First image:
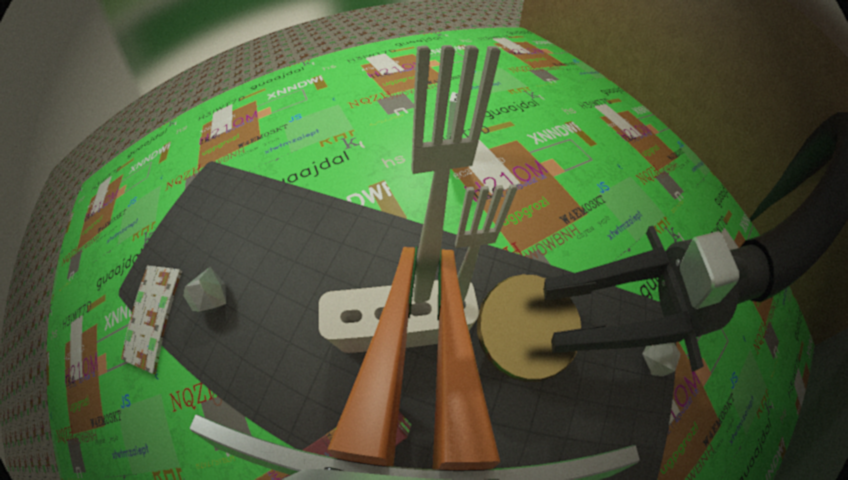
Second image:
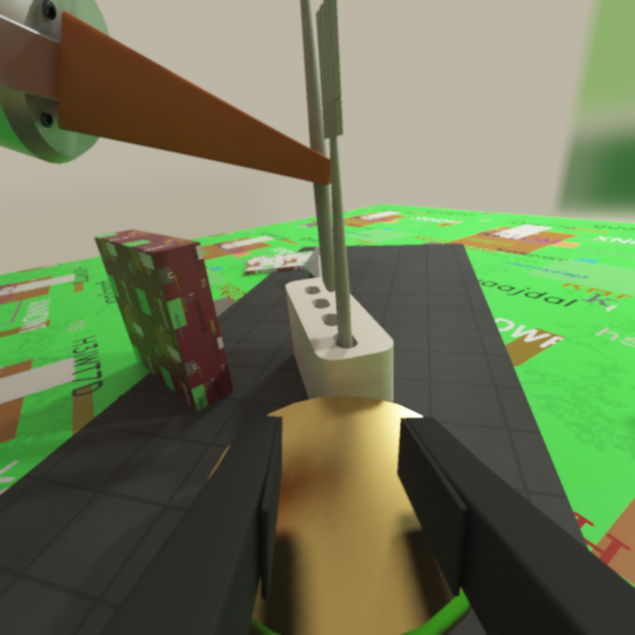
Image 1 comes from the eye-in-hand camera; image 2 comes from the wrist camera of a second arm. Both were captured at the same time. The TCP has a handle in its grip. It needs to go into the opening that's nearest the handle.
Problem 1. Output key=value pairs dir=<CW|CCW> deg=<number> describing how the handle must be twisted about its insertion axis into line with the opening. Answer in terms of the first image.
dir=CW deg=7
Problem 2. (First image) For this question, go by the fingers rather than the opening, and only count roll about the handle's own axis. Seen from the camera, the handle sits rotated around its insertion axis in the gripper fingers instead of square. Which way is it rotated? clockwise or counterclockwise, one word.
counterclockwise
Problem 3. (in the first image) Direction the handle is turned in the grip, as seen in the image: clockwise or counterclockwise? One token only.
counterclockwise
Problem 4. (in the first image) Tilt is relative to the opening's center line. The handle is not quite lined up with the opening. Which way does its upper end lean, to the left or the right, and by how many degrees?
To the right, 2°
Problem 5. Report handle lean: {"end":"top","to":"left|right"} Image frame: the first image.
{"end":"top","to":"right"}
